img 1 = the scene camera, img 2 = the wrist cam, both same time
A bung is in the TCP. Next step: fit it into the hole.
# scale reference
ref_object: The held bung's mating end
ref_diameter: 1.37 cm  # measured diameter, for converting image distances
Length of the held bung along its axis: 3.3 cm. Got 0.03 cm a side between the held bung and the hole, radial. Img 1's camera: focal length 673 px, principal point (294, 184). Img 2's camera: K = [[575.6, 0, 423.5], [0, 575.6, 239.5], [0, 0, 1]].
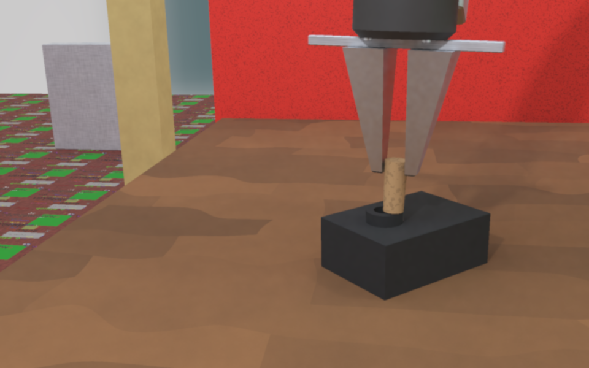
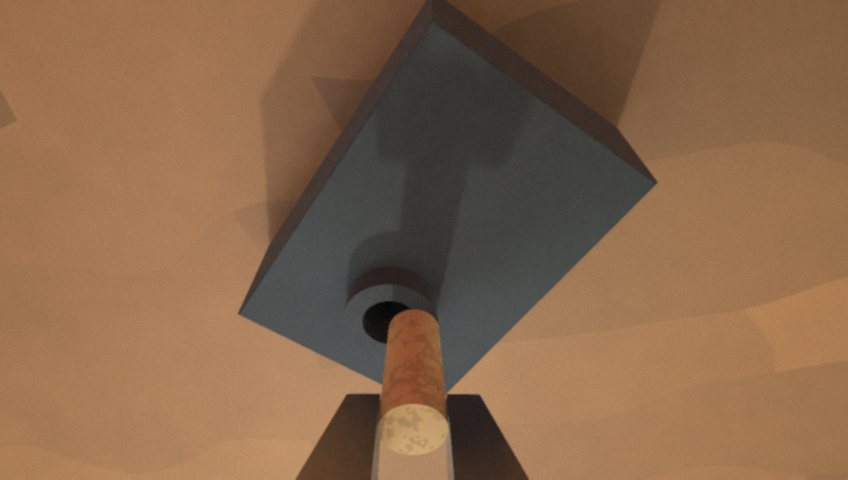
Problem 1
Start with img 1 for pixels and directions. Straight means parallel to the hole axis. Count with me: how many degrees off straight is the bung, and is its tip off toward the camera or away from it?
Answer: 3 degrees, toward the camera.
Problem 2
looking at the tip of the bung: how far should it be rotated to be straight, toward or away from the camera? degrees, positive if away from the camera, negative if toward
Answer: +3°
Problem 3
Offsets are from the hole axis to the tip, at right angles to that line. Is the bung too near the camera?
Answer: Yes
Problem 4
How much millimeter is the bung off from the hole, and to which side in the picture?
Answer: 5.5 mm to the right
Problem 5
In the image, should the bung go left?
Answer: Yes
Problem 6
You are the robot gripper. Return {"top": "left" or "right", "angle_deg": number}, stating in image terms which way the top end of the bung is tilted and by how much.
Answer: {"top": "right", "angle_deg": 2}
